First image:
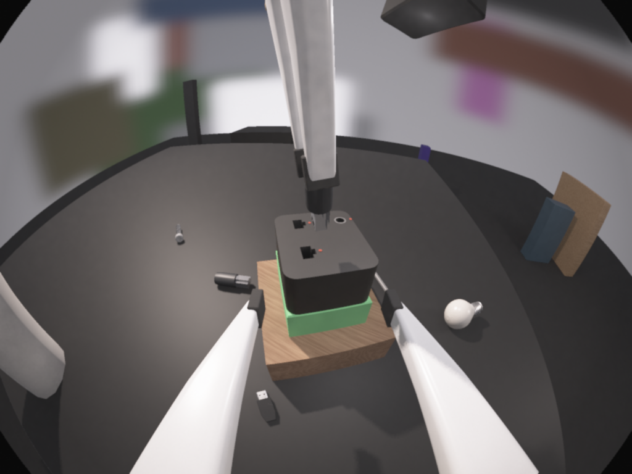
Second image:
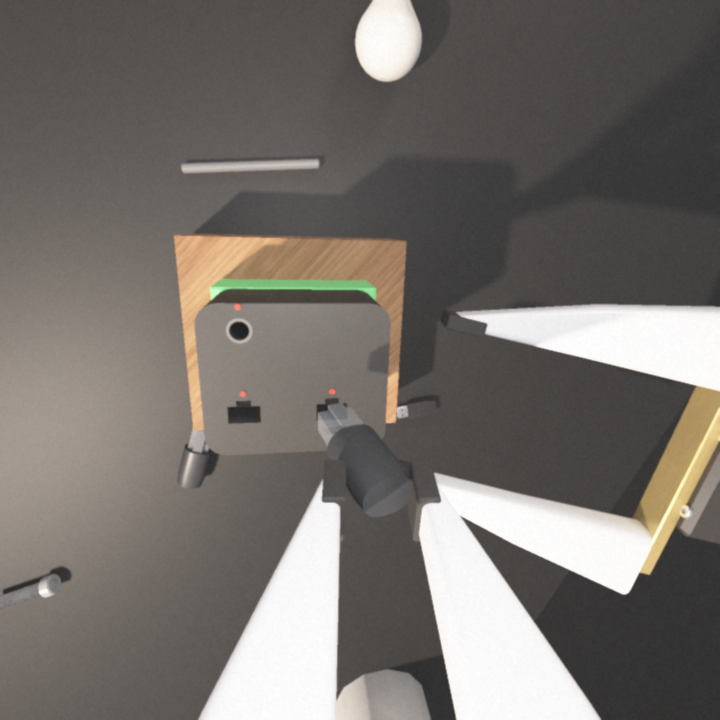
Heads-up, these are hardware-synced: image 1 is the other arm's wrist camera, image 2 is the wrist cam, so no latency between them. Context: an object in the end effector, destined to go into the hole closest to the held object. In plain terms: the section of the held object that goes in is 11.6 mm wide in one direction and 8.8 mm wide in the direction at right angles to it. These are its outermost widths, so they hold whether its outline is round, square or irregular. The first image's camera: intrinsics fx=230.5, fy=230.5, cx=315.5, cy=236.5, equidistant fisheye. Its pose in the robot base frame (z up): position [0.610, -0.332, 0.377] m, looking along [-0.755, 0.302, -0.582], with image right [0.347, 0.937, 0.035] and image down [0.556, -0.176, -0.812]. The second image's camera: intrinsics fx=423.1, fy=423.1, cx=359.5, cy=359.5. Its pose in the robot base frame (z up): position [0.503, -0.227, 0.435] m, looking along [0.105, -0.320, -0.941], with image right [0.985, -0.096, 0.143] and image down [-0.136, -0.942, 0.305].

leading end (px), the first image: (318, 223)
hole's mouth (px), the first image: (306, 252)
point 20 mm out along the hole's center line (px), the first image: (307, 224)
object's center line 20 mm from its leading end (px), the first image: (318, 197)
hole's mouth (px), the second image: (332, 411)
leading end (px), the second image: (334, 417)
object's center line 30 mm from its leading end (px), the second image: (372, 473)
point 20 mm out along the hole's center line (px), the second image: (336, 436)
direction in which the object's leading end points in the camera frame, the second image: [-0.40, -0.39, 0.83]
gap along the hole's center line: 19.8 mm
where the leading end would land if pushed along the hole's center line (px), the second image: (329, 395)
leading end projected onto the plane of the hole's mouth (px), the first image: (317, 250)

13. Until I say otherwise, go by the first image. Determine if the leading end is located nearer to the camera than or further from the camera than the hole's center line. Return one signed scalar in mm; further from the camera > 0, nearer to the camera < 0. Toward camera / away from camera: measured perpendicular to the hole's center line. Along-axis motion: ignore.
2.5

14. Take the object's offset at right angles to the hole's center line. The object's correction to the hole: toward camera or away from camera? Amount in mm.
Toward camera, 2.5 mm.

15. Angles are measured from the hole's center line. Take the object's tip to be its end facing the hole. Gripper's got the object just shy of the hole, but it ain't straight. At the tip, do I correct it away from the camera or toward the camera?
Toward

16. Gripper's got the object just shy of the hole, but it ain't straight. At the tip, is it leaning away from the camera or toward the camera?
Away

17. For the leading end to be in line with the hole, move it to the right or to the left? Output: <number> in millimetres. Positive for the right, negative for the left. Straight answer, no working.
-6.5

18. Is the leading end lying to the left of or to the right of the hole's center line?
right

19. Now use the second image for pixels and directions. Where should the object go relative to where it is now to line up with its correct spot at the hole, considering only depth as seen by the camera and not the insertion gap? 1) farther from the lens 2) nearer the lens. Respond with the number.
1

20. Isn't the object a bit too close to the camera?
Yes
